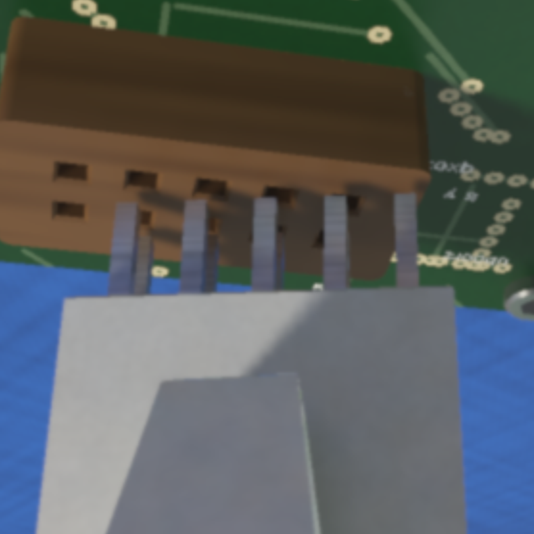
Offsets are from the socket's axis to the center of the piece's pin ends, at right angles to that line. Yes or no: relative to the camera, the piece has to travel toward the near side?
No
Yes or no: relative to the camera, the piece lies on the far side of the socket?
No
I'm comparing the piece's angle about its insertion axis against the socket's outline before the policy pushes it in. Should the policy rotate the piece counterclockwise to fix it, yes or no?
No.
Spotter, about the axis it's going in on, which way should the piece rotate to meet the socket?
Clockwise
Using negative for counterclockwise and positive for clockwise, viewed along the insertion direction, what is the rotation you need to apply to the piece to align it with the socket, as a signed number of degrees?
+16°
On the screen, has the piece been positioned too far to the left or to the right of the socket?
It has been positioned too far to the right.
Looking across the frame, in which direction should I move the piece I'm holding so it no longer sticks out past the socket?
To the left.
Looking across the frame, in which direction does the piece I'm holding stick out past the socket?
To the right.
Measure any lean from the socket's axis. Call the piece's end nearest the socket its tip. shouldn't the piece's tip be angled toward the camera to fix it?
no
